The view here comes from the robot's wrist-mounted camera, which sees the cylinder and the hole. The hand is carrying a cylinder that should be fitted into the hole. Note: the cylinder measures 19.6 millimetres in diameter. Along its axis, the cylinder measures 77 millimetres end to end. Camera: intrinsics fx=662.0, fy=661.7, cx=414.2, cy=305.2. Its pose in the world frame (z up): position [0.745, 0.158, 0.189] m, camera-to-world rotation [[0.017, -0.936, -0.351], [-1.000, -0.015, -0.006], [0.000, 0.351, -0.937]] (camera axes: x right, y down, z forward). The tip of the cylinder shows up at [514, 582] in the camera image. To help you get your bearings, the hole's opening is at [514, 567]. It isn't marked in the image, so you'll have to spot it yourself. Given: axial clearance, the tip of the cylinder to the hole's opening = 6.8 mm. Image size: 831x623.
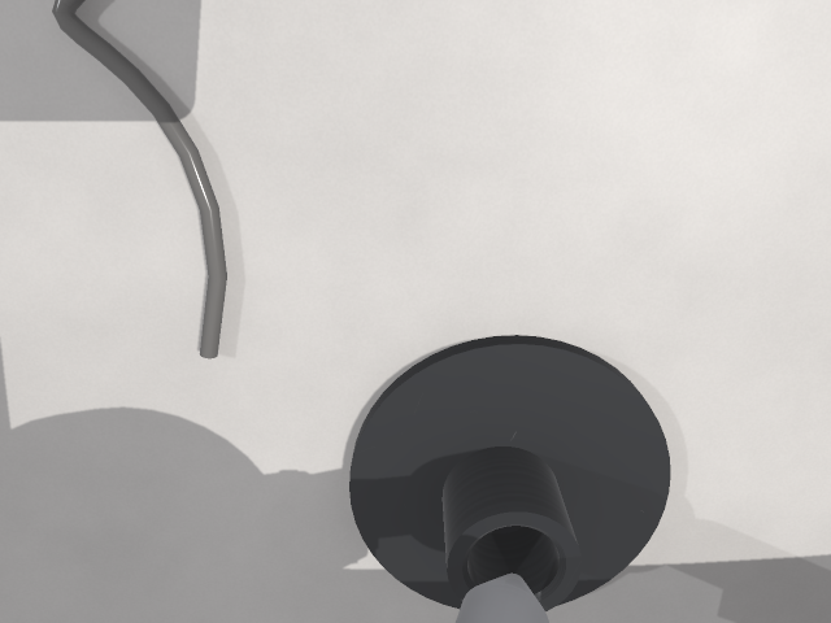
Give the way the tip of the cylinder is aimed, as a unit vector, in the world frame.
[-0.01, -0.31, -0.95]

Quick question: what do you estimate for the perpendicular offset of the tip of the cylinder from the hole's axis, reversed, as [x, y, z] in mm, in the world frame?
[-1.8, -1.1, 0.0]

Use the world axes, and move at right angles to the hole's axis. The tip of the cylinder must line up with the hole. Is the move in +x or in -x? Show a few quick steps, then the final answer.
Move right ≈ 0.7 mm, along [0.22, -0.98, 0.00]
Move away from the camera ≈ 2.0 mm, along [-0.98, -0.22, 0.00]
x: 0.7 × 0.22 + 2.0 × -0.98 = -1.8 mm
Answer: -x

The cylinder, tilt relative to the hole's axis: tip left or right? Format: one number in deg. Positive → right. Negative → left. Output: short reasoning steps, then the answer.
Tip at [514, 582]
10 mm back along its center line: [506, 613]
If it were straight, that would be at [520, 615]
The difference has a component of 13.6 px left
At about 4.5 px/mm, that's 13.6 / 4.5 = 3.0 mm
Its tail end leans asin(3.0 / 10) = 17° that way, so its tip points right
Answer: 17

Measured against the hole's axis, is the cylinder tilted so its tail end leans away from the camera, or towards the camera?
Towards

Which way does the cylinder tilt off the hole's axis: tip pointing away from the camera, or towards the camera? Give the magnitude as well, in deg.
5 degrees away
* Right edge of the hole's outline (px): [560, 559]
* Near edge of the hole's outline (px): [507, 530]
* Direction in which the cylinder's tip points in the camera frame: [0.31, -0.32, 0.89]
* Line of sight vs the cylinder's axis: 42 degrees
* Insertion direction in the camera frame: [0.00, -0.35, 0.94]
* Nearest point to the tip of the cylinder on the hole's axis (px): [518, 588]
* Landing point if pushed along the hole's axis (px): [510, 561]
